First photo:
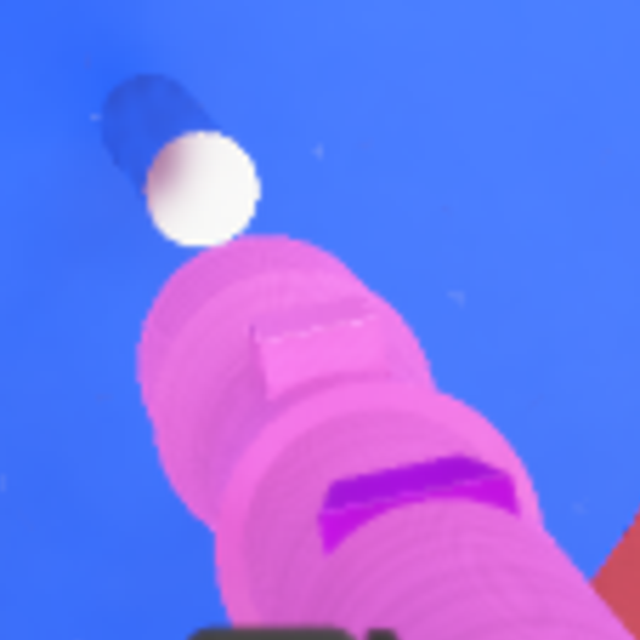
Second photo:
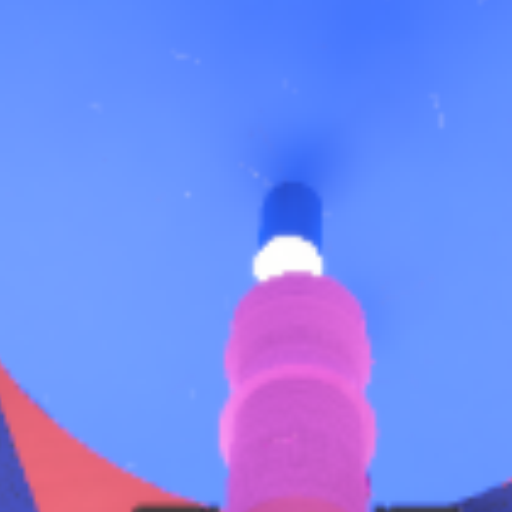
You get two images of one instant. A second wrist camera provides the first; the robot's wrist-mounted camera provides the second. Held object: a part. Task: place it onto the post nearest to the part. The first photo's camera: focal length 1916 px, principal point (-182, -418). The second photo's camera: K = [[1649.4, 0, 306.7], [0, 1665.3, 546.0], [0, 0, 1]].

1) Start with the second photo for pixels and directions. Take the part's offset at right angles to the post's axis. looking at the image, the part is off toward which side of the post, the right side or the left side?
the right side
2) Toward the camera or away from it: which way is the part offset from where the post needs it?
Toward
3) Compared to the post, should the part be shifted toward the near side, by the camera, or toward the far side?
Toward the far side, 3.8 mm.
